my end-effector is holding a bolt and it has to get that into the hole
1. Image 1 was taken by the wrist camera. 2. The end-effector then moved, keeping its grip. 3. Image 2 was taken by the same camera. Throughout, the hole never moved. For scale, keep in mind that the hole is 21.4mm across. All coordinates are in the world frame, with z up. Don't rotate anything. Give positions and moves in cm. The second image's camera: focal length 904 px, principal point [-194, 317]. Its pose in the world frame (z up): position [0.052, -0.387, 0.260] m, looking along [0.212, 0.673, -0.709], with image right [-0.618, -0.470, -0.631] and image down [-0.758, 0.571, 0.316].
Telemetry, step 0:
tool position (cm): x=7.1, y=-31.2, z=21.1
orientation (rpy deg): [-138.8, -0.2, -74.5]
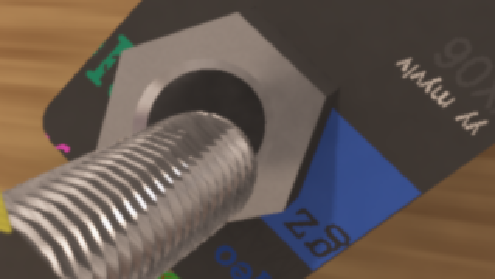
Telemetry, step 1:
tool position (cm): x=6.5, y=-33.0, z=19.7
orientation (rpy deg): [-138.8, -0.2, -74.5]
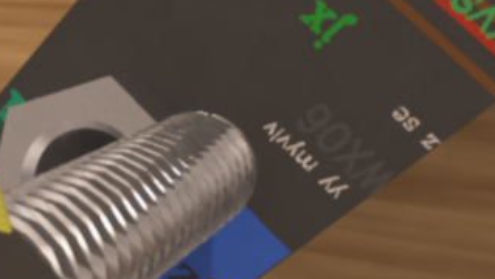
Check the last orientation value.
[-138.8, -0.2, -74.5]

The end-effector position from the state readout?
x=6.5, y=-33.0, z=19.7
